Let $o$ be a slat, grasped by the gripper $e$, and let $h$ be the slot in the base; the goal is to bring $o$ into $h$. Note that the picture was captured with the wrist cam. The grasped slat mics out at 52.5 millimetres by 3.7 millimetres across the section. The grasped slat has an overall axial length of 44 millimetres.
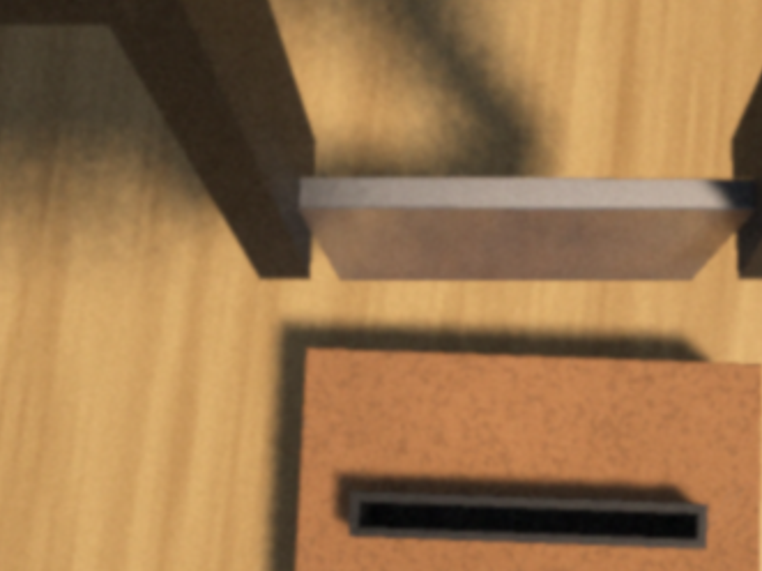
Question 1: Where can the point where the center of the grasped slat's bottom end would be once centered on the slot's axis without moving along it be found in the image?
[530, 523]

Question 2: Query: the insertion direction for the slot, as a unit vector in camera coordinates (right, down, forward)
[0.00, 0.10, 0.99]

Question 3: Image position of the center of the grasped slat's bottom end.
[515, 269]

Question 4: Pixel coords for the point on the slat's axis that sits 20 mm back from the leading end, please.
[520, 239]

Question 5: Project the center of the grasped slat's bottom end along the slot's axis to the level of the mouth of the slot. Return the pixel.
[514, 280]

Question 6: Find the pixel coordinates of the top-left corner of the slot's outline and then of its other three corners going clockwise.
[359, 501], [698, 513], [698, 540], [357, 527]

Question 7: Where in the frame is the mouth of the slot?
[528, 520]

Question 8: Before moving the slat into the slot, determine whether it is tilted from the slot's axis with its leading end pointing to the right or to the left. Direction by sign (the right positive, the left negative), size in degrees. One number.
-1

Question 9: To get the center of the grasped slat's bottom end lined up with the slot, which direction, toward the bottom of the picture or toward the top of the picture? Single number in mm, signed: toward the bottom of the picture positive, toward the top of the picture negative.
37.8

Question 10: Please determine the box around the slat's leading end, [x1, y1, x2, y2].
[339, 256, 690, 281]

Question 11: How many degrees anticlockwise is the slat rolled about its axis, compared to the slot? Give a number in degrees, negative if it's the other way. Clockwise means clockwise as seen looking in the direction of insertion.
2

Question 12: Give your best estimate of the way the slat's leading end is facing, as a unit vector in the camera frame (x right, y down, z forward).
[-0.01, 0.13, 0.99]

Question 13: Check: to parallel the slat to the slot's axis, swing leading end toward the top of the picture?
yes

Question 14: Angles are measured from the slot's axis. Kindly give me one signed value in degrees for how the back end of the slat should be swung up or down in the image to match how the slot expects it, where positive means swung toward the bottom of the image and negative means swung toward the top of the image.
+2°

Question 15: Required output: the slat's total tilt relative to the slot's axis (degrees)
2
